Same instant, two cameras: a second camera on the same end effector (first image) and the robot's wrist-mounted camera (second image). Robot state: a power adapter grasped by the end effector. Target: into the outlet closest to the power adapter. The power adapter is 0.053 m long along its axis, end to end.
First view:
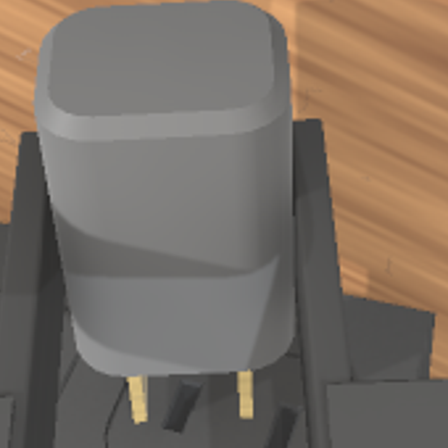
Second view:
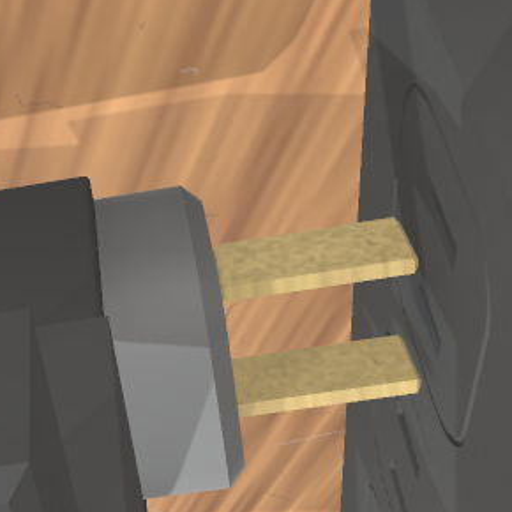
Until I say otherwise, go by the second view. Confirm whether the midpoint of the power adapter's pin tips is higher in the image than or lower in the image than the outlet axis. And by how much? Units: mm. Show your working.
Tip at (410, 305), outlet at (433, 269)
Gap along the axis ≈ 1.5 mm
Pushed straight in, it lands at (428, 302)
Its miss has a component of 31.7 px down in the image
Scale that way ≈ 12.02 px/mm
Offset = 31.7 / 12.02 = 2.6 mm
=> 2.6 mm lower
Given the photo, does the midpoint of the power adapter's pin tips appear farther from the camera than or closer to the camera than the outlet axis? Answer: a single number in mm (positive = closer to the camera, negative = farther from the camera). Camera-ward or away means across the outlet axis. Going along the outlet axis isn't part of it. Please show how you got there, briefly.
The second view: tip at (410, 305), outlet at (433, 269)
The first view: tip at (193, 400), outlet at (231, 417)
Let g be the gap along the axis, d the offset away from the second view's camera, and s the offset downward in the second view
s ≈ 2.6 mm
In the second view it looks 2.3 mm out along the axis: 0.98 g + 0.22 d = 2.3
In the first view it looks -4.5 mm across the axis (right is positive): -0.59 d - 0.8 s = -4.5
Solving: g = 1.4 mm, d = 4.1 mm
=> -4.1
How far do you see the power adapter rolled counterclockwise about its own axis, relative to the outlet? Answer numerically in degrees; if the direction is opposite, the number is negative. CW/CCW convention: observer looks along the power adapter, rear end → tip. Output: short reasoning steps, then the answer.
Across its tip, its midline runs from (408, 236) to (412, 369)
Matched to the outlet, that would run from (416, 255) to (405, 349)
So it's rolled about 19° counterclockwise
=> 19
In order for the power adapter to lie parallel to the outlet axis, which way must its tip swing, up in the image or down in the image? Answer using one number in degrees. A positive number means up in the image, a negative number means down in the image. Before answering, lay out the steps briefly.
Tip at (410, 305)
20 mm back along its center line: (177, 339)
If it were straight, that would be at (177, 339)
The difference has a component of 0.3 px up in the image
At about 11.52 px/mm, that's 0.3 / 11.52 = 0.0 mm
Its rear end leans asin(0.0 / 20) = 0° that way
=> 0
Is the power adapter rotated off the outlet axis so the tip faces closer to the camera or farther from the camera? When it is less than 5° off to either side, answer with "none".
none
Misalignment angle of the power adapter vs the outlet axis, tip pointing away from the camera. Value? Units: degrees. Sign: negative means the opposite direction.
0
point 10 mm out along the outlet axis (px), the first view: (228, 365)
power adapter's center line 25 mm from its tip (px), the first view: (180, 259)
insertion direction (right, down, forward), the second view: [0.98, -0.16, -0.10]
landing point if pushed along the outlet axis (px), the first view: (194, 408)
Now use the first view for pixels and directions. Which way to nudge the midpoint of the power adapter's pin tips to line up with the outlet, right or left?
right
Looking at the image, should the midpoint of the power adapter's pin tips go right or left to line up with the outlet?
right
